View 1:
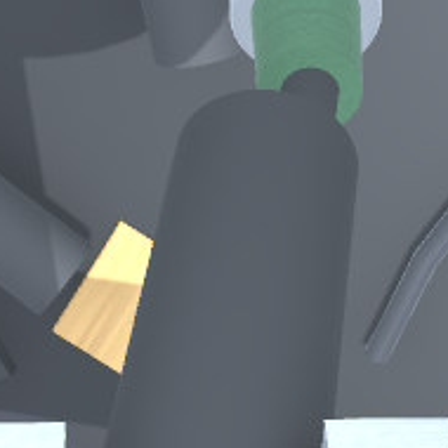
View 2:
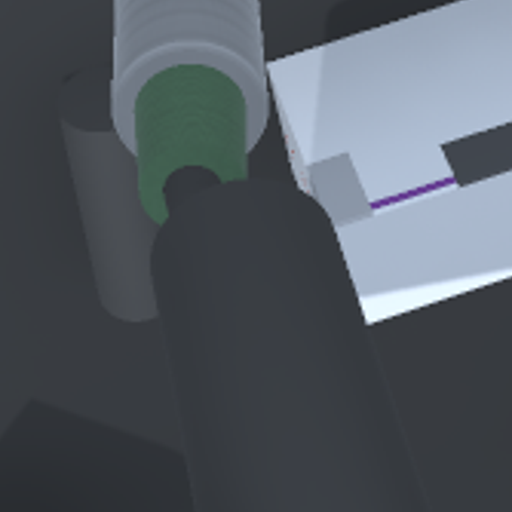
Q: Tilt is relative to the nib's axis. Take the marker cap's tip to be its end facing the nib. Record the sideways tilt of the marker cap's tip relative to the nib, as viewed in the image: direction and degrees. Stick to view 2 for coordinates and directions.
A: Left, 7°
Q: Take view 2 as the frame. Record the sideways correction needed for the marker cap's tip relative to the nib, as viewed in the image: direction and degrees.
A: Right, 7°
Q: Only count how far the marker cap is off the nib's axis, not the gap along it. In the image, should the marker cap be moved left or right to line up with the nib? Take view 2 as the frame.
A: Left
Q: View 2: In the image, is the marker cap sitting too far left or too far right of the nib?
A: Right
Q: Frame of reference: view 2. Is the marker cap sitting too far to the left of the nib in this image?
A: No
